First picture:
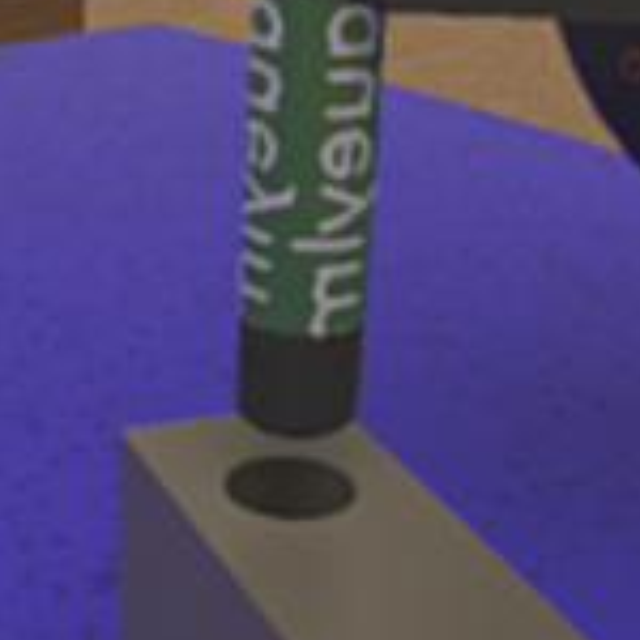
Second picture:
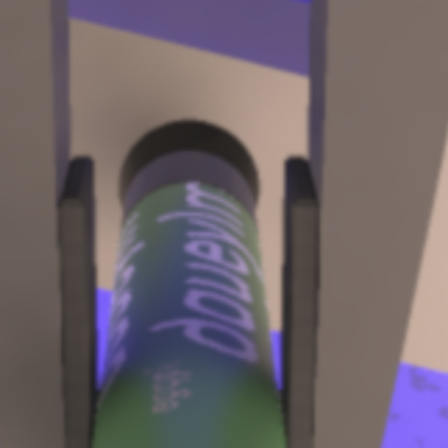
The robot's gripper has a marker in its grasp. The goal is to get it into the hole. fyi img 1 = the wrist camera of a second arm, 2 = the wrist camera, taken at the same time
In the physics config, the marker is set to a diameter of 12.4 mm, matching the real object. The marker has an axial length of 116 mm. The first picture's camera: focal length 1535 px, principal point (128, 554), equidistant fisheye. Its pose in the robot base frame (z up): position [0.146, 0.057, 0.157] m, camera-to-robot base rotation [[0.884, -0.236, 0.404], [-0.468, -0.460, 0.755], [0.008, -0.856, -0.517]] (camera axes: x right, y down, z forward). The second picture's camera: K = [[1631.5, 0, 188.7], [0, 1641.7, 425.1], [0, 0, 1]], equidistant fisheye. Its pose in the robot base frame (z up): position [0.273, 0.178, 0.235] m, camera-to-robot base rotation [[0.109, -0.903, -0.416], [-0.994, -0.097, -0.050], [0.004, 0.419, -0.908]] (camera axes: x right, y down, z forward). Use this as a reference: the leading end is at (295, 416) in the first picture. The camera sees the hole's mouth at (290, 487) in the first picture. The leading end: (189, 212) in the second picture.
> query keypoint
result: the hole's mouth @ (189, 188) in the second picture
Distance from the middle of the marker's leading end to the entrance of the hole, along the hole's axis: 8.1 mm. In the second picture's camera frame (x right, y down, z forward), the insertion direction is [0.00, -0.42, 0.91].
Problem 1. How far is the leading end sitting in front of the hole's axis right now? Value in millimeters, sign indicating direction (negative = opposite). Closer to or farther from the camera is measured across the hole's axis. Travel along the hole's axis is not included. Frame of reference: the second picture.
+0.1

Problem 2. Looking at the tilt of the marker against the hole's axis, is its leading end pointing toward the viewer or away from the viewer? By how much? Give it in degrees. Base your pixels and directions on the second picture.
0°

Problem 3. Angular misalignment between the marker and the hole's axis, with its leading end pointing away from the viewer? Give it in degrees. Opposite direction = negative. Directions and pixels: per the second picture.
0

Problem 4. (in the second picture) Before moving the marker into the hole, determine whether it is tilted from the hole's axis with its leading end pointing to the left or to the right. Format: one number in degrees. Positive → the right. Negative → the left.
0
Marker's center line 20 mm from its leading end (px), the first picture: (306, 229)
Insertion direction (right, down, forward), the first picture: [-0.01, 0.86, 0.52]
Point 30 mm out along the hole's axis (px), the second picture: (190, 293)
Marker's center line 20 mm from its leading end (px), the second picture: (189, 284)
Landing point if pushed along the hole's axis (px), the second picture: (188, 187)
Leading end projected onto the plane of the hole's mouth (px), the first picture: (290, 486)
